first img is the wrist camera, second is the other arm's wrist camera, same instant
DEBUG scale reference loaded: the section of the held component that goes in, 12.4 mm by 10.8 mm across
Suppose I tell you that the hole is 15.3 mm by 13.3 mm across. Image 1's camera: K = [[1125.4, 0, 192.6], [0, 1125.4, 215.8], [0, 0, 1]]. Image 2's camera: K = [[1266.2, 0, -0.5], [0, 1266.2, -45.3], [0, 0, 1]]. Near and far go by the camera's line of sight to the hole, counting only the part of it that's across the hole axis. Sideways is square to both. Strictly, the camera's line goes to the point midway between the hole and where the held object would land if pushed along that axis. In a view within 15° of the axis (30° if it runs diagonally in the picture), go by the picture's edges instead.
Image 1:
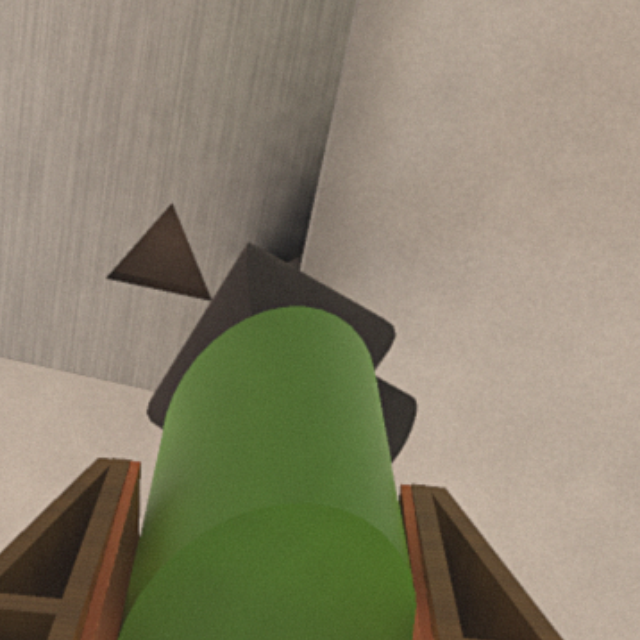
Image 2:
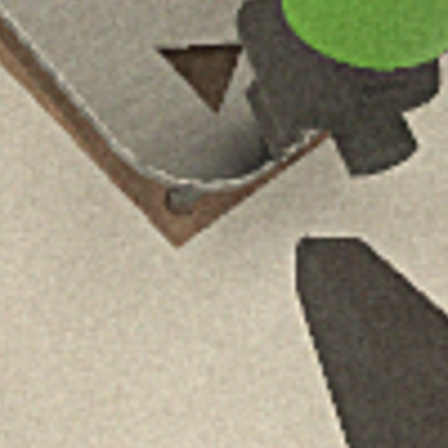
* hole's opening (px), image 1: [163, 261]
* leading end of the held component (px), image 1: [271, 299]
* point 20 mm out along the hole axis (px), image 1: [131, 328]
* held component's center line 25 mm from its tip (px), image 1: [268, 381]
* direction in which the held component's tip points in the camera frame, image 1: [0.08, -0.29, 0.95]
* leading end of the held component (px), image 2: [279, 124]
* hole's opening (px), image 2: [205, 68]
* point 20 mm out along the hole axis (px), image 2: [232, 1]
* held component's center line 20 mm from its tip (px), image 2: [330, 59]
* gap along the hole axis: 4.7 mm
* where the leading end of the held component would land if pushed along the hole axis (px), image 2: [271, 138]
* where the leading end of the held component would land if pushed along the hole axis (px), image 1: [274, 284]
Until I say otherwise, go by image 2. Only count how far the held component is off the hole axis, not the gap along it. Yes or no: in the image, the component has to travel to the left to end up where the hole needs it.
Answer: Yes
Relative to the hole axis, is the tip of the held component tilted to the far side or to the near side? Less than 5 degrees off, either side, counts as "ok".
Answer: ok
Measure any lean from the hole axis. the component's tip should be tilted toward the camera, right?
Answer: no
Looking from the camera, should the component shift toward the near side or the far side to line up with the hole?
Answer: Far side
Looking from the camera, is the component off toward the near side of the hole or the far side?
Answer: Near side
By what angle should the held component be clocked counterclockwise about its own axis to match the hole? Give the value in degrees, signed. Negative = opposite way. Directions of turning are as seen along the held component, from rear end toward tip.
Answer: 20.2
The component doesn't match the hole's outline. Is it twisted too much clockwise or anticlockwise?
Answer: clockwise
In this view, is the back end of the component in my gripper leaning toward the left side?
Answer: No
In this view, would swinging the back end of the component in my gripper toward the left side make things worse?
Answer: No
